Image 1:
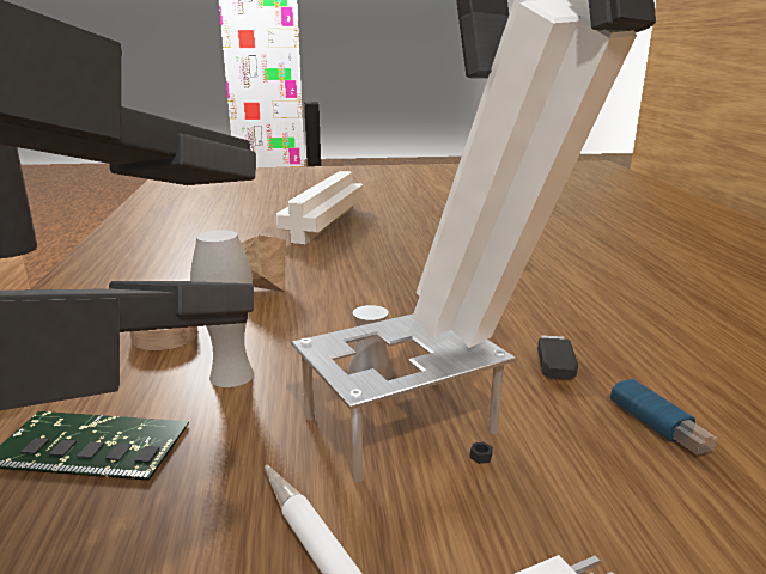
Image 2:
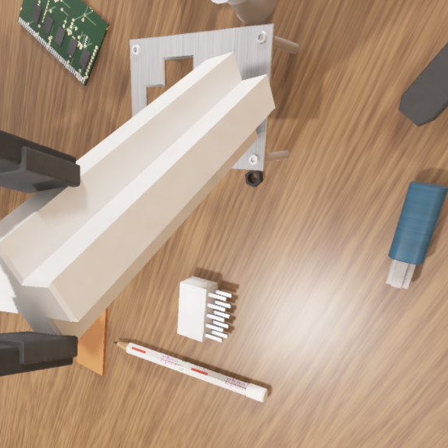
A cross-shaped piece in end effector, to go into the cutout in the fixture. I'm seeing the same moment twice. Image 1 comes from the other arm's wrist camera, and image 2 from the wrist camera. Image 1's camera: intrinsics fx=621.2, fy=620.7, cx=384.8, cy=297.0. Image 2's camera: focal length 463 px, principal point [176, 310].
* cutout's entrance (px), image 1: [382, 354]
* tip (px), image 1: [452, 316]
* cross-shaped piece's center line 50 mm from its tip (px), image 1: [483, 239]
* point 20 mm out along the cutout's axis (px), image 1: [382, 316]
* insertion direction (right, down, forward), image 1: [0.00, 0.92, 0.38]
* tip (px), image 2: [234, 99]
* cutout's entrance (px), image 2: [177, 103]
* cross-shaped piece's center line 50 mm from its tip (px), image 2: [183, 146]
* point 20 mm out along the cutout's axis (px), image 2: [156, 102]
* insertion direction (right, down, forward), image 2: [0.56, -0.31, 0.77]
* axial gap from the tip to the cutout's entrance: 11 mm
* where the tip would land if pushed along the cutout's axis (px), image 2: [243, 99]
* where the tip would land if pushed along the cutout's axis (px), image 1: [451, 335]
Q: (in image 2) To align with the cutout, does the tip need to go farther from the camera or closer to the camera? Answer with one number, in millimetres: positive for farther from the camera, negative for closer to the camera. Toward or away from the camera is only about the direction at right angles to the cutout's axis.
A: 41
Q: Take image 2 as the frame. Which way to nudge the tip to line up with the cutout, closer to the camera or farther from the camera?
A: farther
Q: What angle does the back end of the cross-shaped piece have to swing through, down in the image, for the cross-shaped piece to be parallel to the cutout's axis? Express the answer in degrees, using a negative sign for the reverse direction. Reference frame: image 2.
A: -24
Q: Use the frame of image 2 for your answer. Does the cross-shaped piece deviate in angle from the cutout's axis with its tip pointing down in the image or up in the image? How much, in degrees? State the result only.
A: up, 24°
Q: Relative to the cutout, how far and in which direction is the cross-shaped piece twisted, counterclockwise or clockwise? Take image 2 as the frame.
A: It's twisted 10° counterclockwise.
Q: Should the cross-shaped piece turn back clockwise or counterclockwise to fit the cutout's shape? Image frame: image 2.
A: clockwise
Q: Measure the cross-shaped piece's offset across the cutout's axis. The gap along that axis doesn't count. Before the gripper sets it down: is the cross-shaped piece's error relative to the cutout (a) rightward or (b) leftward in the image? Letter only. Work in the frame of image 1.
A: a
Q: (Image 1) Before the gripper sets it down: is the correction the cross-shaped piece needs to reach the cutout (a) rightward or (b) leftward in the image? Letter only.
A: b
